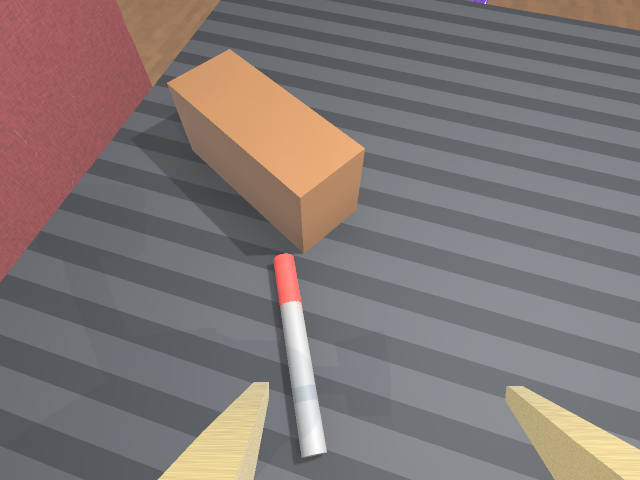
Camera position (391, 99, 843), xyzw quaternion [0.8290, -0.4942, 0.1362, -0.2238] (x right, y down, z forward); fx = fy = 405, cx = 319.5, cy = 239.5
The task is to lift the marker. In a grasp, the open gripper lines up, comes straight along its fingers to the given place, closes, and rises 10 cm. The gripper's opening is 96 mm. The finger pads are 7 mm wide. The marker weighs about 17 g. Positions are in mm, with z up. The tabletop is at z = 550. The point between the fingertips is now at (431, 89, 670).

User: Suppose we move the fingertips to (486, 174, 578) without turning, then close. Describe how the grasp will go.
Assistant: The fingers miss it, and close on air.

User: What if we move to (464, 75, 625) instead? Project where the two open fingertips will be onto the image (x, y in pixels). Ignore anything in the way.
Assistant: (332, 360) and (513, 363)

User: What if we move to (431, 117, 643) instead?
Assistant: (225, 370) and (425, 373)
